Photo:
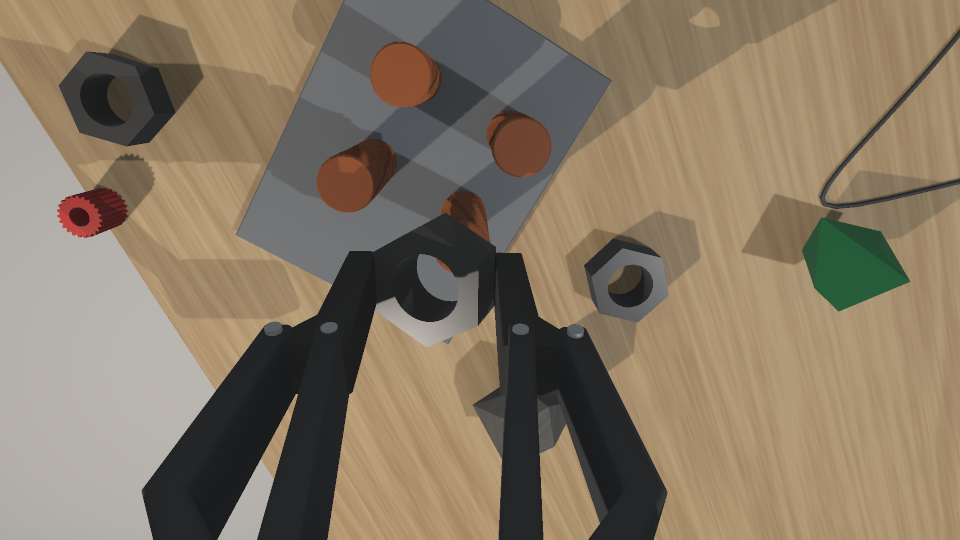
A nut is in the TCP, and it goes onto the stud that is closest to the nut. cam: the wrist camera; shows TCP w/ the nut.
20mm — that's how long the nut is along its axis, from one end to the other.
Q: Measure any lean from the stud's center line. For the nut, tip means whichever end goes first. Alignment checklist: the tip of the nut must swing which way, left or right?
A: left
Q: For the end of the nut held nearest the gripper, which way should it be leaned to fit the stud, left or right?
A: right
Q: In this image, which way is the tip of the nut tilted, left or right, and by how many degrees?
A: Right, 19 degrees
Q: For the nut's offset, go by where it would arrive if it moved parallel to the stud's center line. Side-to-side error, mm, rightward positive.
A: -5 mm
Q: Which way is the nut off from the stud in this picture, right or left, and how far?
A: Left, 5 mm
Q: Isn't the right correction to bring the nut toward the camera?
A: Yes
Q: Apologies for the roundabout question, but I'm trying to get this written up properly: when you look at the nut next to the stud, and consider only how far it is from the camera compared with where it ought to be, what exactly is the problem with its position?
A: It's too far from the camera
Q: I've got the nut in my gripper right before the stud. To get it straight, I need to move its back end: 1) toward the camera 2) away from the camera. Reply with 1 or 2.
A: 1
